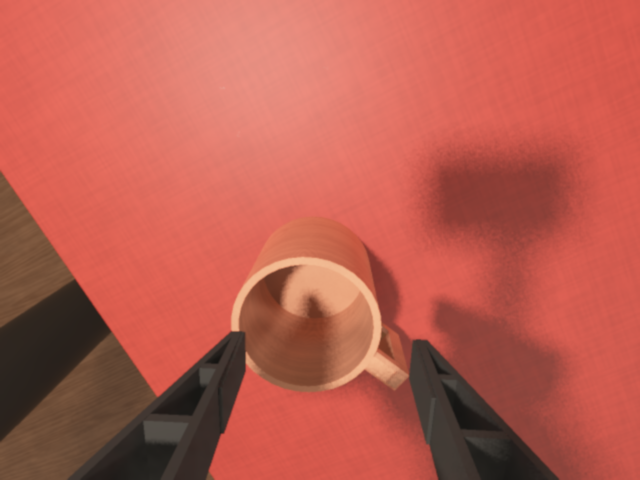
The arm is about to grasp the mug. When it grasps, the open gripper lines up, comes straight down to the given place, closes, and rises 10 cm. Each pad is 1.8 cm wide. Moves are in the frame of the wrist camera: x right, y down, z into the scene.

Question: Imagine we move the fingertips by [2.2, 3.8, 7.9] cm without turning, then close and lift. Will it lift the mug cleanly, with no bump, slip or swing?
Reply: No.

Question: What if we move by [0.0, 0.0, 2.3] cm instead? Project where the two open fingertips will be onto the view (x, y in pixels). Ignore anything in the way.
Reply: [254, 338] and [399, 344]

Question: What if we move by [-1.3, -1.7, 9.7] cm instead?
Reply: [252, 283] and [357, 287]

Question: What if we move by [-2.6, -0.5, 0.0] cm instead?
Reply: [181, 339] and [345, 347]

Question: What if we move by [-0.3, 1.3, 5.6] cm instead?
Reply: [258, 349] and [382, 355]

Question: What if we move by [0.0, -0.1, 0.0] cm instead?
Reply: [245, 349] and [410, 356]

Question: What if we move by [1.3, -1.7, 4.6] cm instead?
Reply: [287, 294] and [416, 300]

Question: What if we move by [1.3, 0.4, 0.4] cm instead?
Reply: [280, 359] and [442, 366]
